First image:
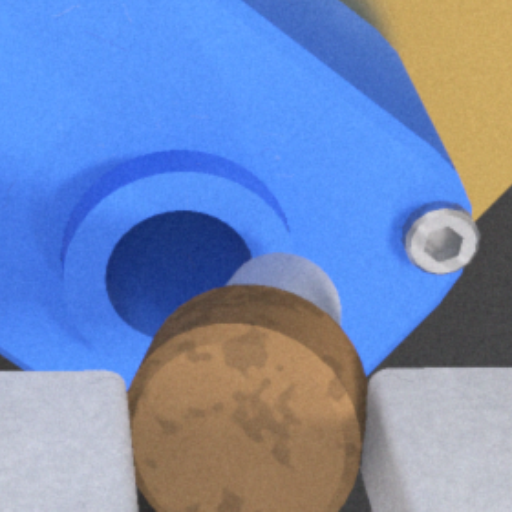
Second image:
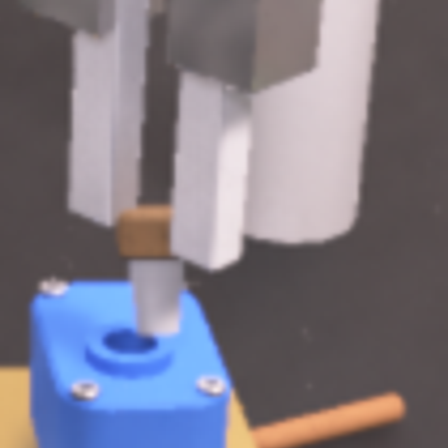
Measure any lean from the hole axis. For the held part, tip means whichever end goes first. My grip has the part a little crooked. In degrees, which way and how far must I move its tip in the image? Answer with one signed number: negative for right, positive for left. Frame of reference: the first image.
12°

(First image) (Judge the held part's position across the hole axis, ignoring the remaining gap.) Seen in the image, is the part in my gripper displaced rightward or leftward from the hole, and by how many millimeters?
Rightward, 7.8 mm

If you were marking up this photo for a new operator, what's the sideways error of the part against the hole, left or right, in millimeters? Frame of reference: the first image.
Right, 7.8 mm

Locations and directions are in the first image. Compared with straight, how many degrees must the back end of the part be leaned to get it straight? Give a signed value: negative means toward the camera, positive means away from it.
+13°

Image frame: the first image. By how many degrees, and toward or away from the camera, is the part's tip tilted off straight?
13 degrees, away from the camera.

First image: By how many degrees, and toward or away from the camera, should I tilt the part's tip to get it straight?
13 degrees, toward the camera.
